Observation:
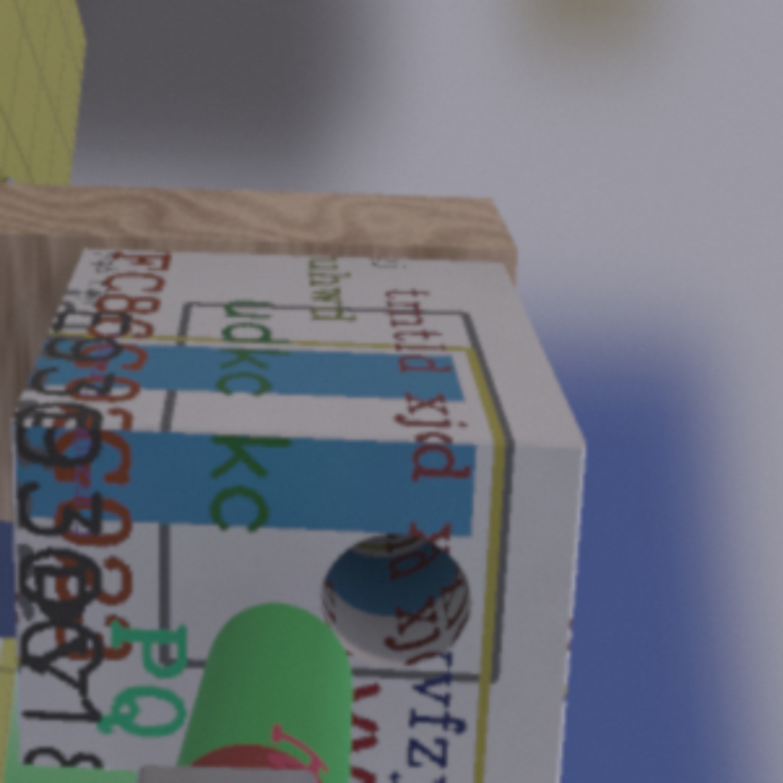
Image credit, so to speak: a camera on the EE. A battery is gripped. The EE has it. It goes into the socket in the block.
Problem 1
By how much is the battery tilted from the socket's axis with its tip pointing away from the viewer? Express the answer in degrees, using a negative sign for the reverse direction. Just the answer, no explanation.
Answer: 15
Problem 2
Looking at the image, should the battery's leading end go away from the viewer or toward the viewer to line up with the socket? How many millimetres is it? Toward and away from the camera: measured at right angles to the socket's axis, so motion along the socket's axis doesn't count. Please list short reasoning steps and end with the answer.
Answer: Tip at (278, 677), socket at (395, 600)
Gap along the axis ≈ 13.7 mm
Pushed straight in, it lands at (279, 612)
Its miss has a component of 8.0 px away from the viewer
Scale that way ≈ 5.79 px/mm
Offset = 8.0 / 5.79 = 1.4 mm
Answer: 1.4 mm toward
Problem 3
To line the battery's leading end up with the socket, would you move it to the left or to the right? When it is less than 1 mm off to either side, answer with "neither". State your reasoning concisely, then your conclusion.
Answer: Tip at (278, 677), socket at (395, 600)
Gap along the axis ≈ 13.7 mm
Pushed straight in, it lands at (279, 612)
Its miss has a component of 117.3 px to the left
Scale that way ≈ 6.53 px/mm
Offset = 117.3 / 6.53 = 18.0 mm
Answer: Right
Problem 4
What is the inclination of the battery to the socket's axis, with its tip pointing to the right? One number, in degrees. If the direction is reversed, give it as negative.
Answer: 3
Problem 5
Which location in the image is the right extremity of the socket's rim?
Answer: (471, 598)
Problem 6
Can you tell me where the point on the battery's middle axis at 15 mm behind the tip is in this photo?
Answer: (270, 731)
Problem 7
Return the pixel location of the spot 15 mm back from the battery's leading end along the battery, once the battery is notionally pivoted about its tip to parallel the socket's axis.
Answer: (278, 760)
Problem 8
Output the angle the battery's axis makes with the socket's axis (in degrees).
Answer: 16
